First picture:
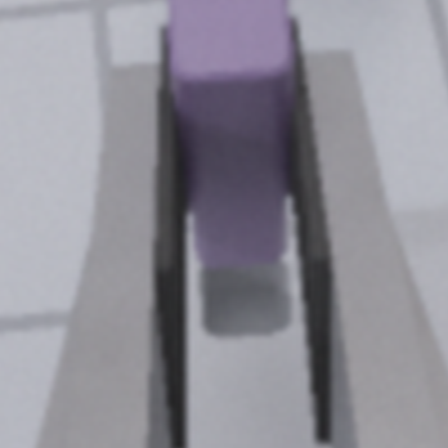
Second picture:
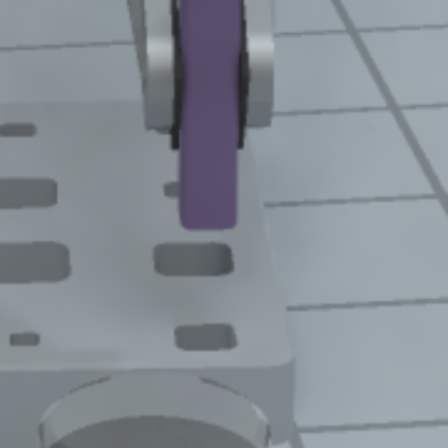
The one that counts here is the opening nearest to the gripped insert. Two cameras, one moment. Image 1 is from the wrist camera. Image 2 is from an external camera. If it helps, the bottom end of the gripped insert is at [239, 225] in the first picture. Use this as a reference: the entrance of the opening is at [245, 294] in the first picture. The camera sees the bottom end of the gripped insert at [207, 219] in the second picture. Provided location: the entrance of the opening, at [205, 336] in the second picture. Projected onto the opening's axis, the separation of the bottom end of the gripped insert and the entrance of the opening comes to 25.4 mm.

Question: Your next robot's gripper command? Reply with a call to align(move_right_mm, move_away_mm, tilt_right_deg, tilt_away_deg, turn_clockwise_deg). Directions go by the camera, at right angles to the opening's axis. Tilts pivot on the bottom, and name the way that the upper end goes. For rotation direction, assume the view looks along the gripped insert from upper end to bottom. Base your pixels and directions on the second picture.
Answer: align(-0.2, 0.0, 0, 0, 0)
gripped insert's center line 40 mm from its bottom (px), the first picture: [231, 66]
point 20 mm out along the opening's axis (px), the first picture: [242, 241]
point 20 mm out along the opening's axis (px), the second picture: [206, 244]
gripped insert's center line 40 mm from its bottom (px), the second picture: [209, 25]
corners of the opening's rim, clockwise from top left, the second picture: [173, 323], [232, 322], [237, 349], [176, 350]
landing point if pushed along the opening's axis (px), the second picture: [206, 336]
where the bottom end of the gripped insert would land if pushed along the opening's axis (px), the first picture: [243, 295]
